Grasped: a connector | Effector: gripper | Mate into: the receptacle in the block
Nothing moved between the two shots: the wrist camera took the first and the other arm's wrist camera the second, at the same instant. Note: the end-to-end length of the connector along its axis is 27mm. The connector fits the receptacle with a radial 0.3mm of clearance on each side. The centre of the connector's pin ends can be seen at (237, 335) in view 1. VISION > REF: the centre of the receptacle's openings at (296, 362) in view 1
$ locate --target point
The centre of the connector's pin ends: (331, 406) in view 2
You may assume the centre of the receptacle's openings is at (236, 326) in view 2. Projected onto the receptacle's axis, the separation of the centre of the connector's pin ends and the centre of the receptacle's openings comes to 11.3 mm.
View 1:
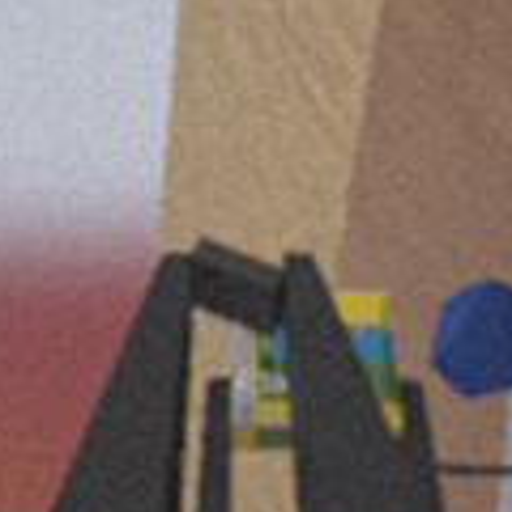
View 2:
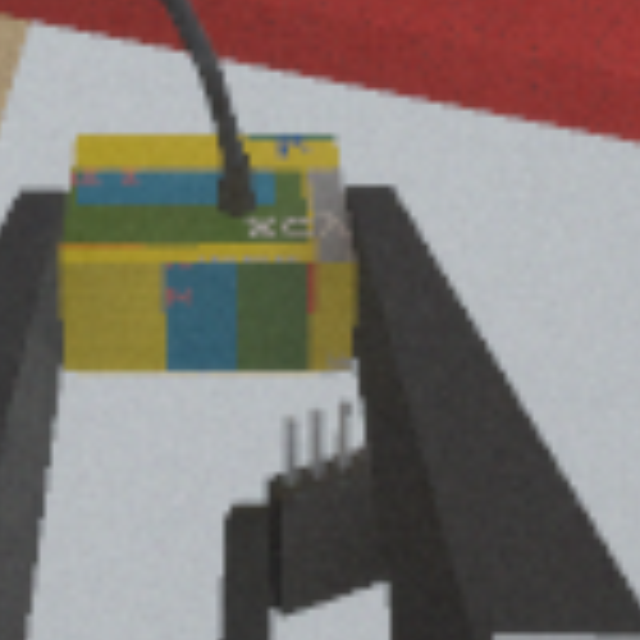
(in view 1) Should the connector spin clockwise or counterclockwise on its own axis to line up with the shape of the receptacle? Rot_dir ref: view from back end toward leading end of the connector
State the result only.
Counterclockwise
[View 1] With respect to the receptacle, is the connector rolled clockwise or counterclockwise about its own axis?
Clockwise
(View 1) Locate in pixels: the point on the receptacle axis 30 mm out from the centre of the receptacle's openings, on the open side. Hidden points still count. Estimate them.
(303, 288)
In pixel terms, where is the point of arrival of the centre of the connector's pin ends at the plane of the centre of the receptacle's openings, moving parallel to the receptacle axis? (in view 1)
(237, 361)
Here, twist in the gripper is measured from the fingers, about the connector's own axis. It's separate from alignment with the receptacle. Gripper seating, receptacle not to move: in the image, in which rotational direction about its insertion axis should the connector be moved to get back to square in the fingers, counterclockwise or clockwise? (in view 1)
Counterclockwise
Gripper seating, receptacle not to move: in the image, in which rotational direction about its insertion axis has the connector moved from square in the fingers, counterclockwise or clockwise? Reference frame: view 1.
Clockwise
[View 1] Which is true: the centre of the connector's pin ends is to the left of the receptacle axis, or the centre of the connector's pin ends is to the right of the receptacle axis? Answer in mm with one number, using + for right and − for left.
-11
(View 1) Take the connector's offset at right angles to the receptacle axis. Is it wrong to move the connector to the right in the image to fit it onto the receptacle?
No
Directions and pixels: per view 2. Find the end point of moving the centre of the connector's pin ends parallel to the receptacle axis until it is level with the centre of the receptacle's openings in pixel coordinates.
(332, 325)
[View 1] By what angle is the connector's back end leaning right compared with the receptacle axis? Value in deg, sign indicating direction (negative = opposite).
0
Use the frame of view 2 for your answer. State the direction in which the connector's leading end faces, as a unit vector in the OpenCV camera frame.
[-0.03, -0.92, -0.38]
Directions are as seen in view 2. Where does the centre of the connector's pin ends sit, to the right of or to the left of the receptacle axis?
Right
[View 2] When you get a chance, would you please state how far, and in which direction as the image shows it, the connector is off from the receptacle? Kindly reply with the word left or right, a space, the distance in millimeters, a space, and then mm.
right 11 mm
